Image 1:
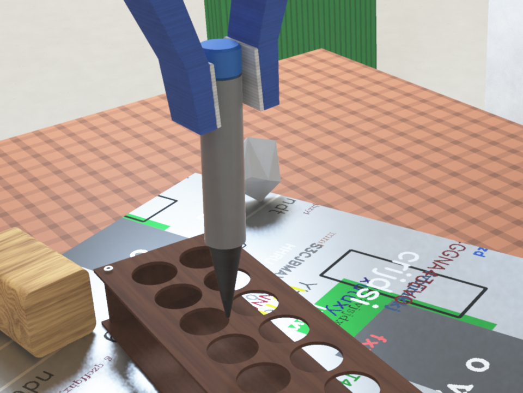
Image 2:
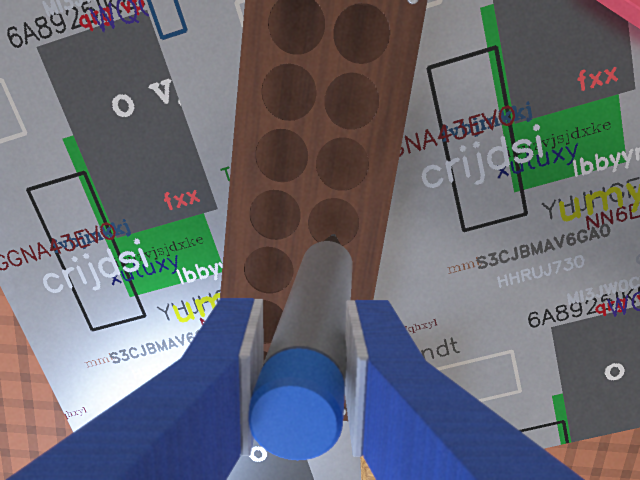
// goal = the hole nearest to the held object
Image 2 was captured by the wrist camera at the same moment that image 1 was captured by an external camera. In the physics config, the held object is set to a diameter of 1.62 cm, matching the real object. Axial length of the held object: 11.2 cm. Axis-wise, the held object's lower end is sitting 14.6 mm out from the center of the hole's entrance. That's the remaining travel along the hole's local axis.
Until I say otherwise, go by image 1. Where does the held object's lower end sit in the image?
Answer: [227, 316]

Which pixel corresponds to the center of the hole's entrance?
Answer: [232, 348]

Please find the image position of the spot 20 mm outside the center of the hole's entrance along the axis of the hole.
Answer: [229, 306]

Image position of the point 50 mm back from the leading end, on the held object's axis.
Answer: [224, 202]

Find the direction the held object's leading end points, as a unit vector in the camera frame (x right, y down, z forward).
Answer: [0.02, 0.91, 0.40]

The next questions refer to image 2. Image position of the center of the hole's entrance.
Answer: [333, 223]

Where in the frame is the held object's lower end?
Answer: [333, 235]

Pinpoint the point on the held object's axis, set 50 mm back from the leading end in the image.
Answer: [323, 283]

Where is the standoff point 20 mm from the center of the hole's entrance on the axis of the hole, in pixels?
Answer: [333, 236]

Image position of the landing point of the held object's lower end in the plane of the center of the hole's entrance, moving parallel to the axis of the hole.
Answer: [333, 226]

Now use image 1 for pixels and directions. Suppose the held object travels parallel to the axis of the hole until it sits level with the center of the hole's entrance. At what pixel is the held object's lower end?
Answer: [230, 346]

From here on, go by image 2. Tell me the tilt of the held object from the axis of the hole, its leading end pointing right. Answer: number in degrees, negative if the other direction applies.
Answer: 3.5

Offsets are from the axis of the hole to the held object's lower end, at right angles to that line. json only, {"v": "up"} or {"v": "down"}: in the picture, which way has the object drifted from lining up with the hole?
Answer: {"v": "down"}

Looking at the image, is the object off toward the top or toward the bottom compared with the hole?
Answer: It's off toward the bottom of the image.

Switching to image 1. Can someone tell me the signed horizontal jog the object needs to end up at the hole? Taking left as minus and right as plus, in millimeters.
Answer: +0.8 mm

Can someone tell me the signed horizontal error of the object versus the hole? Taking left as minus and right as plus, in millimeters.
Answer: -0.8 mm
